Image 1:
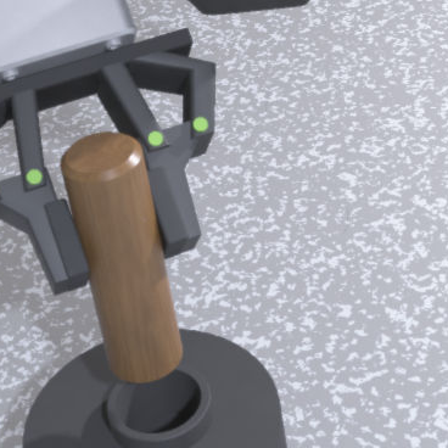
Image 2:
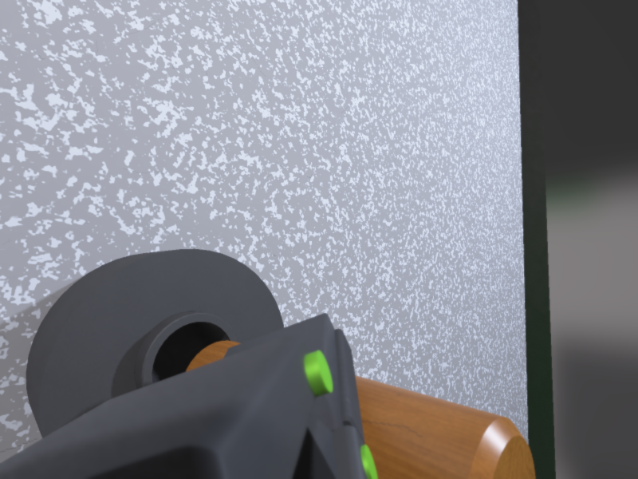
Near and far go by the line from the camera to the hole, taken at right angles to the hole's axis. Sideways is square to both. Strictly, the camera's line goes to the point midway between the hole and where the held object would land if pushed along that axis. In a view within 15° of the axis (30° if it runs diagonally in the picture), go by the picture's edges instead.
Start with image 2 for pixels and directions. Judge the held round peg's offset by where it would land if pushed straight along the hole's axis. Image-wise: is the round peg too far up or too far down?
Too far down
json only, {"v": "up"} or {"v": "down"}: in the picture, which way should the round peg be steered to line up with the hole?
{"v": "up"}
